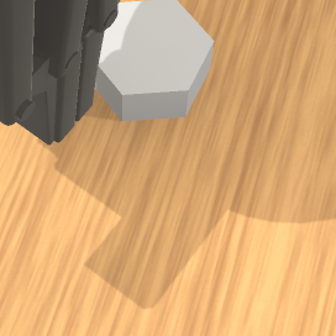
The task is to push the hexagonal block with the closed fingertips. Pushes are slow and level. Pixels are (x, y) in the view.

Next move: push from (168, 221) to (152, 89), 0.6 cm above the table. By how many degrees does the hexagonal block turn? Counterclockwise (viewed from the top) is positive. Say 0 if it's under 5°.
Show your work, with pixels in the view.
In the view, it goes mostly up.
The center of mass is at (148, 59).
The push's line passes through the center of mass.
Pushing up, through the center of mass, slides it with almost no turn.
Answer: 0
